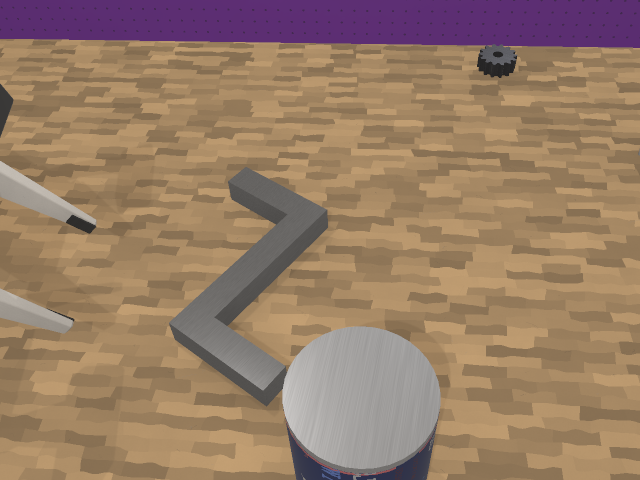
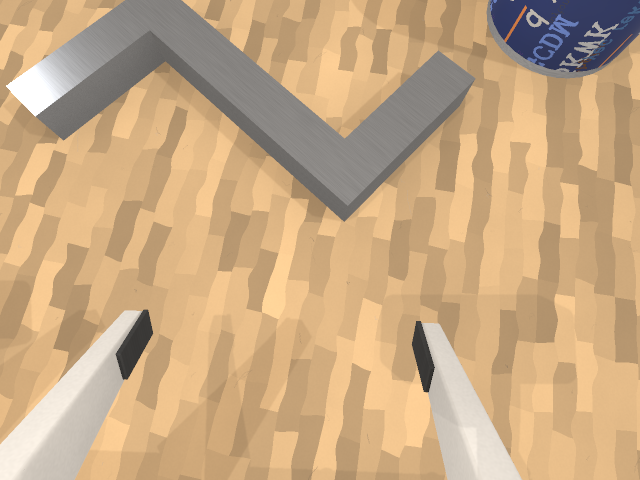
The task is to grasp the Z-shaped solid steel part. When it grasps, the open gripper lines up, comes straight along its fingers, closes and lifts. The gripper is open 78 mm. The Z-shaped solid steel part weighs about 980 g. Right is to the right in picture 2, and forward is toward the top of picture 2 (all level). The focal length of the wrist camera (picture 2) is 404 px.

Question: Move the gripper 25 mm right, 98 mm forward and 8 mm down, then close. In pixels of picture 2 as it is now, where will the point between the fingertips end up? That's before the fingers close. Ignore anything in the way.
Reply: (355, 66)

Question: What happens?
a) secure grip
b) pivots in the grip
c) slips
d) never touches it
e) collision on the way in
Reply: d

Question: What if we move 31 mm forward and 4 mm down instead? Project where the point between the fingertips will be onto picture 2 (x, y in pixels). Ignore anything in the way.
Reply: (285, 232)

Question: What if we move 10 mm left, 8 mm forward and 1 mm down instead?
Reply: (251, 300)

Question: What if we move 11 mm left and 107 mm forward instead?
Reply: (261, 30)
